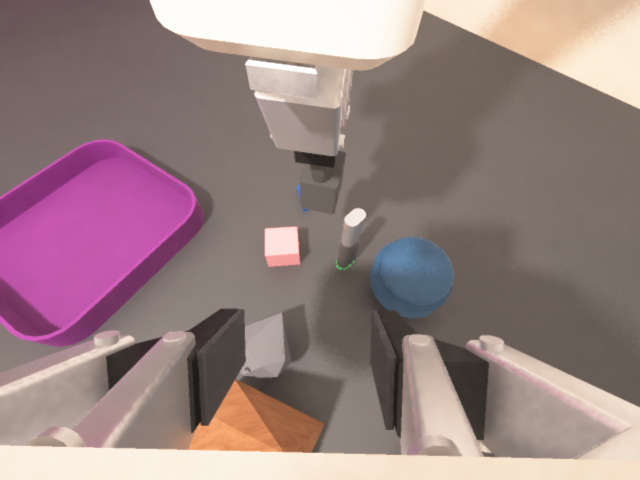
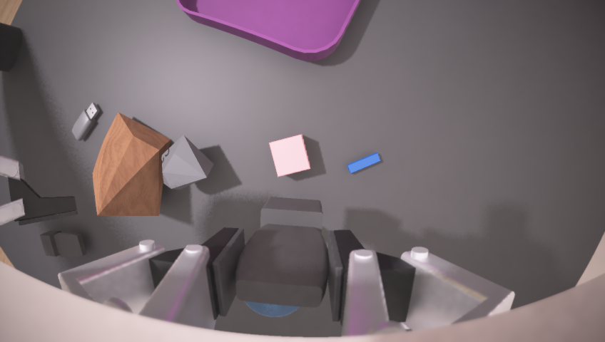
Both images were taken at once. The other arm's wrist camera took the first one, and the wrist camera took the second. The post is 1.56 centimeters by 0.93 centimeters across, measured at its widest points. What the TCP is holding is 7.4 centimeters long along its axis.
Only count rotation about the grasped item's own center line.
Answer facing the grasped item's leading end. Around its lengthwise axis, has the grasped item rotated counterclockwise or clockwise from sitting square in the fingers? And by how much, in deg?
4 degrees counterclockwise

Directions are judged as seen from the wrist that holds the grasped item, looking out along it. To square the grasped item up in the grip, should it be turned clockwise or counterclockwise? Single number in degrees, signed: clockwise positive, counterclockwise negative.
-4
